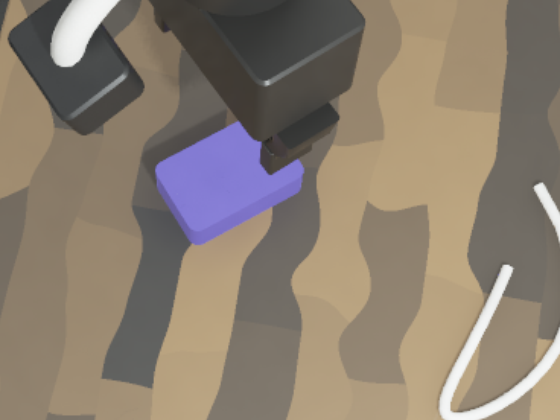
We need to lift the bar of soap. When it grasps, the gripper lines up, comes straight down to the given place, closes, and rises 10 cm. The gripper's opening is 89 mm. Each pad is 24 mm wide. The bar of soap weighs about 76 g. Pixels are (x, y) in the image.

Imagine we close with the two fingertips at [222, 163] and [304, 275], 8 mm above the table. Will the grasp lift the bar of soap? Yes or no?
No
